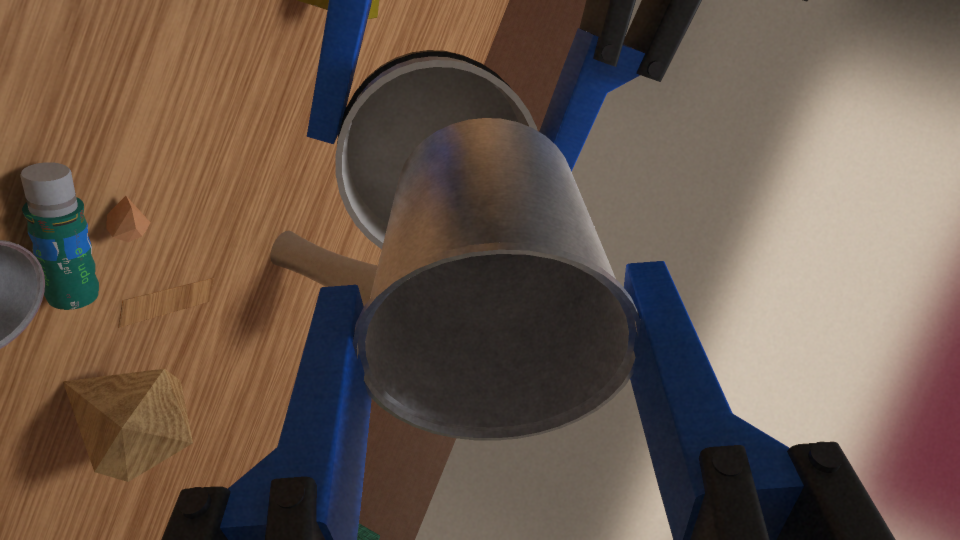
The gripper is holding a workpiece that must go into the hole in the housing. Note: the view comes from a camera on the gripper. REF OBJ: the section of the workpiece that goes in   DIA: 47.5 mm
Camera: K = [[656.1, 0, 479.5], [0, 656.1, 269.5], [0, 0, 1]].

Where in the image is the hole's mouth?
(441, 168)
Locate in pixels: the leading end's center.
(485, 196)
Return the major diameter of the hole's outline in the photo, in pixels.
195
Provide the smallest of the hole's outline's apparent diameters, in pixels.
192
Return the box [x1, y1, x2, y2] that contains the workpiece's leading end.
[398, 118, 572, 261]
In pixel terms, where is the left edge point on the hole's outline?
(342, 171)
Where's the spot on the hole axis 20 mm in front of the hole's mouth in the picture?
(445, 184)
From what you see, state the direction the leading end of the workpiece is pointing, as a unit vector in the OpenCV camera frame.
[-0.04, -0.67, 0.74]
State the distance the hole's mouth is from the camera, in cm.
19.5 cm
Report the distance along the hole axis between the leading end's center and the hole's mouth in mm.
Hard to tell from nearly end-on: about 8 to 29 mm. A look from the side would settle it.
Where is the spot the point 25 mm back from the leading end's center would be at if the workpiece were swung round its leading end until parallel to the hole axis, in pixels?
(498, 222)
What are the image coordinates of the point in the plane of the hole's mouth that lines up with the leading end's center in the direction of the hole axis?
(477, 180)
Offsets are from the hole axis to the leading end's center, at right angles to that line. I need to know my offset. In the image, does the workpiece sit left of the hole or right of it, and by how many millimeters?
Right of it, 11 mm
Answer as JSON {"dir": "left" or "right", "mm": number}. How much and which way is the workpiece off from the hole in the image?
{"dir": "right", "mm": 11}
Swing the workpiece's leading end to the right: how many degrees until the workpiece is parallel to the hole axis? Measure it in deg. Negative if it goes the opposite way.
-4
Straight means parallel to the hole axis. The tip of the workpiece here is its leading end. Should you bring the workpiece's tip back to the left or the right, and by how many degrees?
The left, 4°
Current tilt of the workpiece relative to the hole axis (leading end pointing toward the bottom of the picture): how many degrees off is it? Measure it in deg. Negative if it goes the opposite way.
-22
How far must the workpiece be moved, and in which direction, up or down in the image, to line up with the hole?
4 mm up
